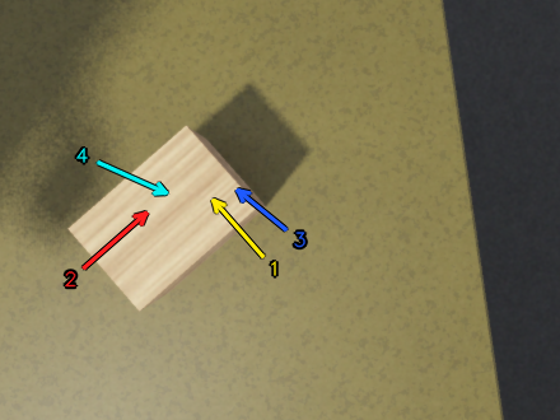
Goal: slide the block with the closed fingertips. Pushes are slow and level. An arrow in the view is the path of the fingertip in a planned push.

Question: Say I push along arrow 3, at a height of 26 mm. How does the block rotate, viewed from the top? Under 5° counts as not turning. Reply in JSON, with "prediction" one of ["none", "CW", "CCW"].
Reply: {"prediction": "CCW"}
